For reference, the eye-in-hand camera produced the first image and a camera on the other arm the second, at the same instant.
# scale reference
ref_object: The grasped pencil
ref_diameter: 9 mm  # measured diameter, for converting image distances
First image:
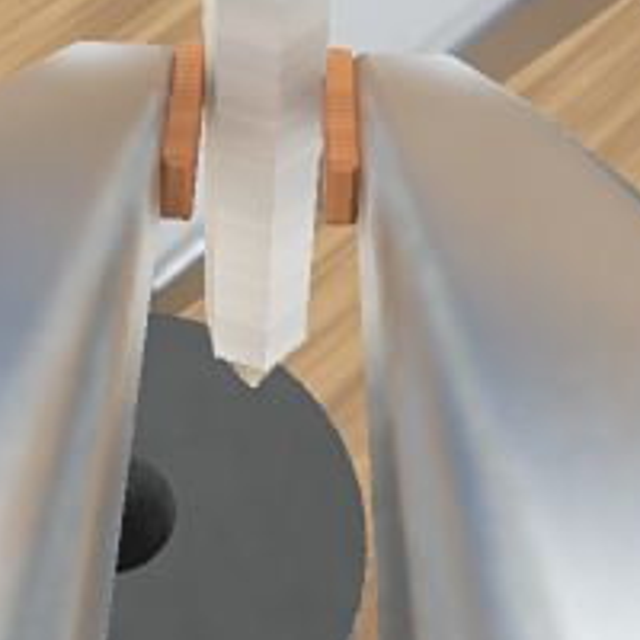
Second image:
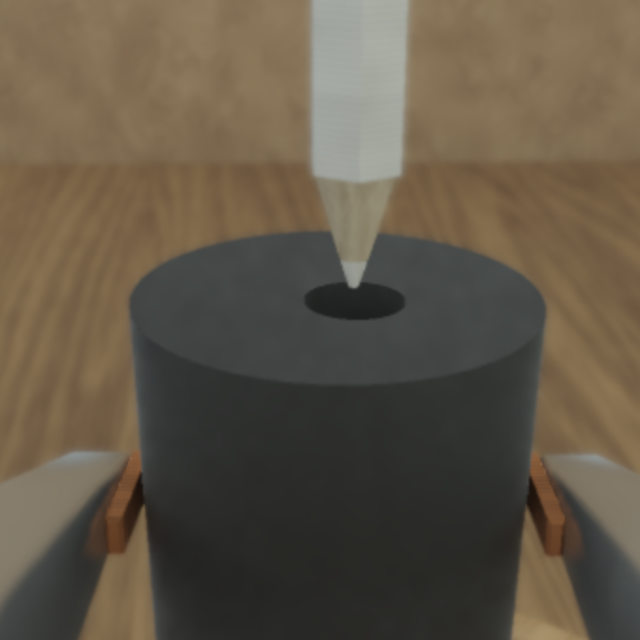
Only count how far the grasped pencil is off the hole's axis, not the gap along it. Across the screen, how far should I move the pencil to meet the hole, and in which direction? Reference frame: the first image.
13 mm to the left
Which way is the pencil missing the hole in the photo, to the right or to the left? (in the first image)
It's missing it to the right.
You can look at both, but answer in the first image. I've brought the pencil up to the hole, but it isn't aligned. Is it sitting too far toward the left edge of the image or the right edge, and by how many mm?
The right edge, 13 mm
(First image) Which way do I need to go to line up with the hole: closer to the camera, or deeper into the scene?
Closer to the camera.
